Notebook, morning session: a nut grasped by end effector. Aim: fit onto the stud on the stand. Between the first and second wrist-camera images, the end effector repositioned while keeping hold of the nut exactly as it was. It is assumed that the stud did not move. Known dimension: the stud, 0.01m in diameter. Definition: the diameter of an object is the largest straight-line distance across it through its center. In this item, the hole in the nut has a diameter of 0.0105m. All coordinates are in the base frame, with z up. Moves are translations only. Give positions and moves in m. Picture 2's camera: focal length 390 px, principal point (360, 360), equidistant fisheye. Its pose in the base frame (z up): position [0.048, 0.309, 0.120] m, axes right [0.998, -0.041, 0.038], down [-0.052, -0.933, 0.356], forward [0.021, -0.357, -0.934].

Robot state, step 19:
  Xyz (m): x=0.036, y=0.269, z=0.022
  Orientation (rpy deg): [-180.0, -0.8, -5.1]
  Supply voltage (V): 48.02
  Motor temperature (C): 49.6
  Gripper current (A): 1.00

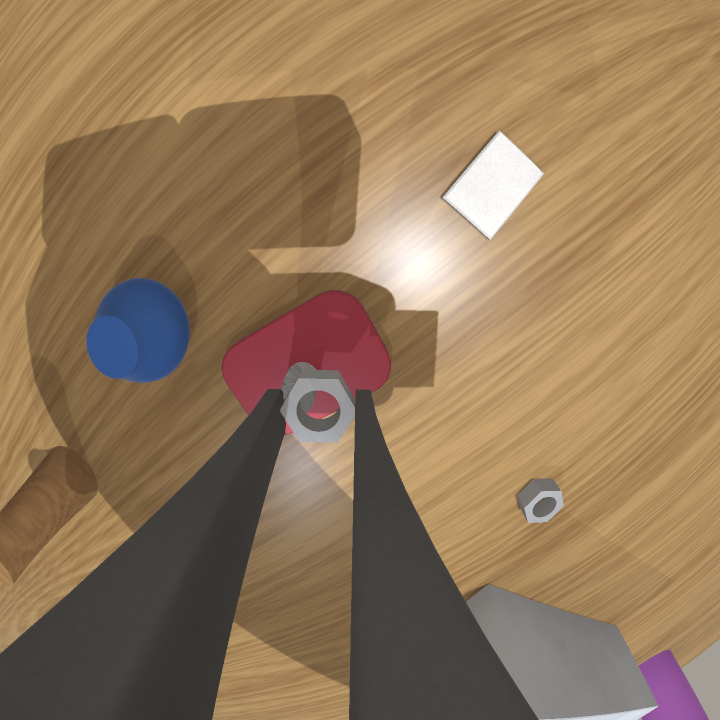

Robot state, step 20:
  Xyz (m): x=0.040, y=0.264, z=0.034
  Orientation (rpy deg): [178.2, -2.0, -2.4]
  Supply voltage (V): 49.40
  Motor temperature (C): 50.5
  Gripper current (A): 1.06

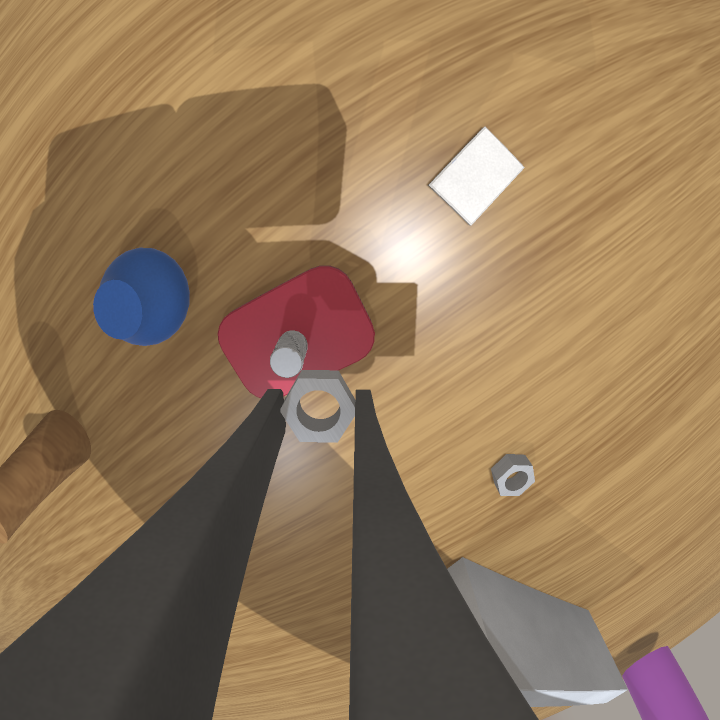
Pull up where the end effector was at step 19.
x=0.036, y=0.269, z=0.022
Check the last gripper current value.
1.06 A
